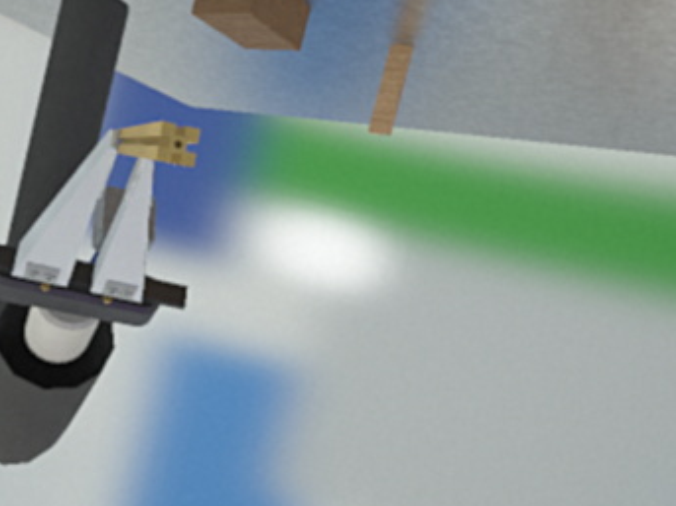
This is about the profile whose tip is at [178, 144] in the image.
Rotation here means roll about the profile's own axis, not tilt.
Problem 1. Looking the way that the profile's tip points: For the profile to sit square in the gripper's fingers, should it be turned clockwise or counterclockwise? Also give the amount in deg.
5 degrees counterclockwise
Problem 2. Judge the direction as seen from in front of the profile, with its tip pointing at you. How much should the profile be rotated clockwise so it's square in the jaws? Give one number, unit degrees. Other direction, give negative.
5
